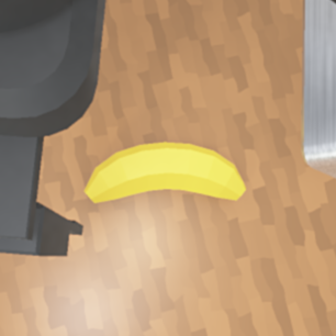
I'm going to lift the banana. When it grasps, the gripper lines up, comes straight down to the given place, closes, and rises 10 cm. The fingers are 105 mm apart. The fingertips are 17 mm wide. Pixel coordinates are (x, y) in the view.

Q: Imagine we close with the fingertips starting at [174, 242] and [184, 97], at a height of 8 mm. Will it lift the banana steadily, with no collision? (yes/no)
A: yes
